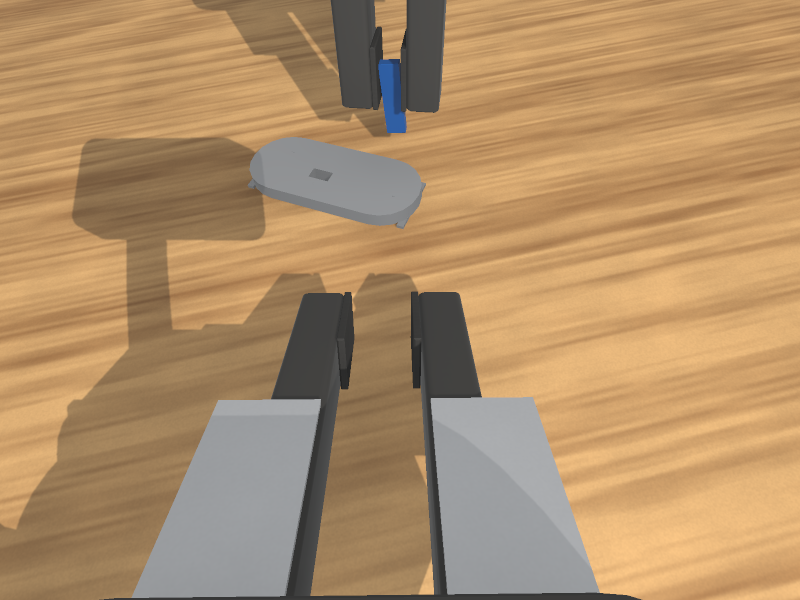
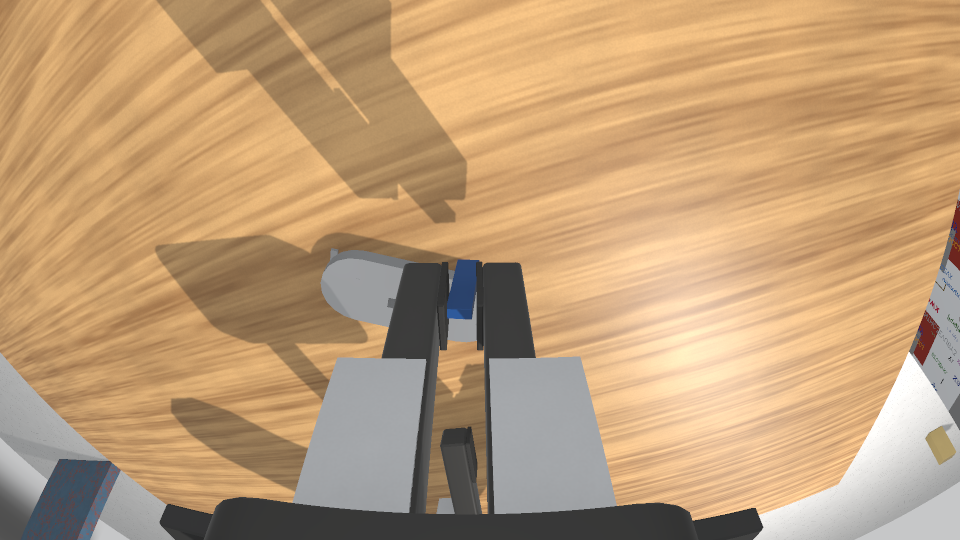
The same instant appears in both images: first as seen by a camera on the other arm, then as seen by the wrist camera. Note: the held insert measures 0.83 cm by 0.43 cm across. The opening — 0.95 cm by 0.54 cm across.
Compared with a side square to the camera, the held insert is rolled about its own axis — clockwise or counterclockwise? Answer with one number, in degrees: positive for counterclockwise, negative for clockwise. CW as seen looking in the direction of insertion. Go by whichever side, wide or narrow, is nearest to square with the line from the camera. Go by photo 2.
10

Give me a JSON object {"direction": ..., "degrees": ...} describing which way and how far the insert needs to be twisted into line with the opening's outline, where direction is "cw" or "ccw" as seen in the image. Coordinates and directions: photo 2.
{"direction": "cw", "degrees": 15}

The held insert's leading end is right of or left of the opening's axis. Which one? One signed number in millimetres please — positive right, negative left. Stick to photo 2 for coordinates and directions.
25

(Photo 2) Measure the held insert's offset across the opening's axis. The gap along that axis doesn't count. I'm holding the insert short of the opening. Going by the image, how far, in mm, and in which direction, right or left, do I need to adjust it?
25 mm, left

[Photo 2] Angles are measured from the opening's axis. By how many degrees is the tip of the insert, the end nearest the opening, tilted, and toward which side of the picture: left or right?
4° to the right

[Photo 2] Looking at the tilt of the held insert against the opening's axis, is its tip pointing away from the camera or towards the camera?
away

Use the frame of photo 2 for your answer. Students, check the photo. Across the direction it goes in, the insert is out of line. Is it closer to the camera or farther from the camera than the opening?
Closer

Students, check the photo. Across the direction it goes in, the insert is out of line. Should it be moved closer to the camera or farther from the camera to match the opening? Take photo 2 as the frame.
Farther

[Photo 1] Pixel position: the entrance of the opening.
(320, 174)

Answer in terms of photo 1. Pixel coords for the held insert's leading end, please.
(397, 130)

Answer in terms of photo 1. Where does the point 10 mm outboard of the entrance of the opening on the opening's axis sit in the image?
(316, 156)

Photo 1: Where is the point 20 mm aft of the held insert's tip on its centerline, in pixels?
(392, 88)

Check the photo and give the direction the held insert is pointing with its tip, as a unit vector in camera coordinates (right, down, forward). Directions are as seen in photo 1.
[0.10, 0.61, 0.79]

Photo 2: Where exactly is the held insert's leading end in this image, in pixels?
(468, 264)

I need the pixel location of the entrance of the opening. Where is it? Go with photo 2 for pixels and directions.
(398, 304)

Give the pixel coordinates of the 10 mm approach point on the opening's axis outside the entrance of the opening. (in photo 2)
(394, 320)

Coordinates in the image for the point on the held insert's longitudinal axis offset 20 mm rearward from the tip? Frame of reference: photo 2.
(462, 294)

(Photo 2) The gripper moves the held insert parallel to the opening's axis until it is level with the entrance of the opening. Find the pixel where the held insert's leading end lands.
(469, 256)

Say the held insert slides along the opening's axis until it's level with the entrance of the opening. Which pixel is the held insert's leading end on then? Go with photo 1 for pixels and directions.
(397, 139)
